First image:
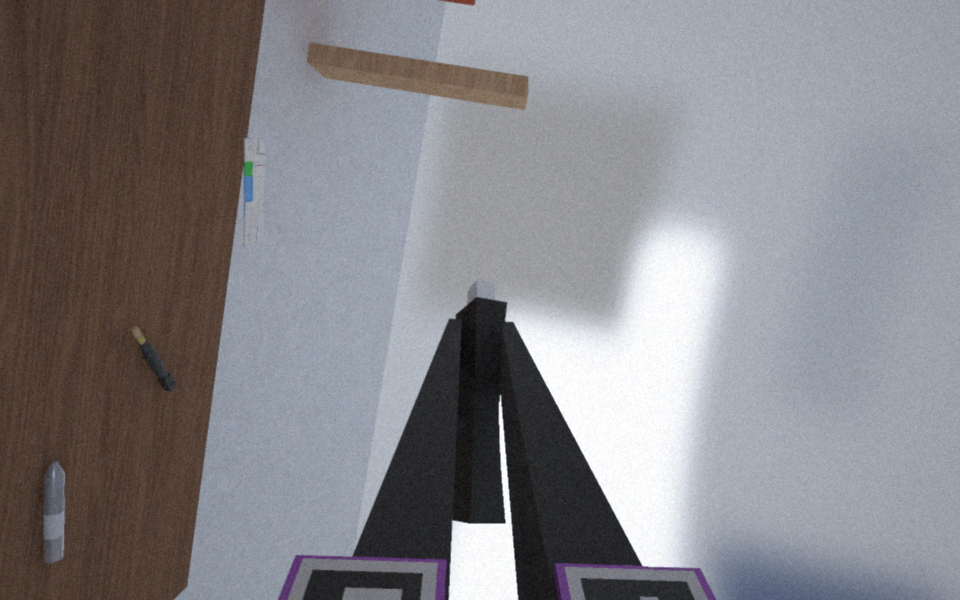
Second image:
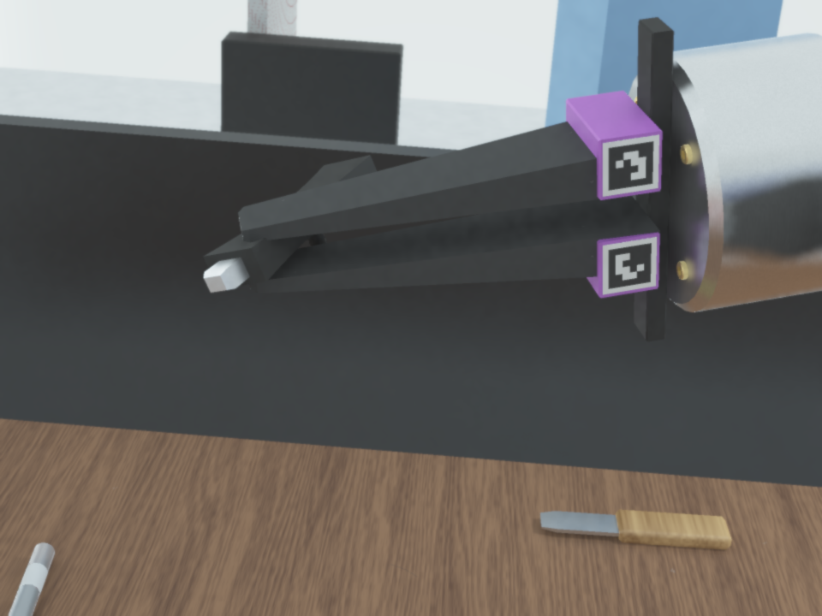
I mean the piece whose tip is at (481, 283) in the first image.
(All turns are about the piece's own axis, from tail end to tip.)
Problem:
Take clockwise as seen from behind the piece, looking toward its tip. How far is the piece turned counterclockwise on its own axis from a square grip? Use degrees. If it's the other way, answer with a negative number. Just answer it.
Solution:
-20

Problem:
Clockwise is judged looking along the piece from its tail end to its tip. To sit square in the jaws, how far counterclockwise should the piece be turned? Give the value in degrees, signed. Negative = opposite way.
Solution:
20

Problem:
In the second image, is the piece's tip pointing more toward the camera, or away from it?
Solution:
Toward

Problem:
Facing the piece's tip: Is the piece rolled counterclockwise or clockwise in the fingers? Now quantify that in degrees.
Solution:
Counterclockwise, 20°
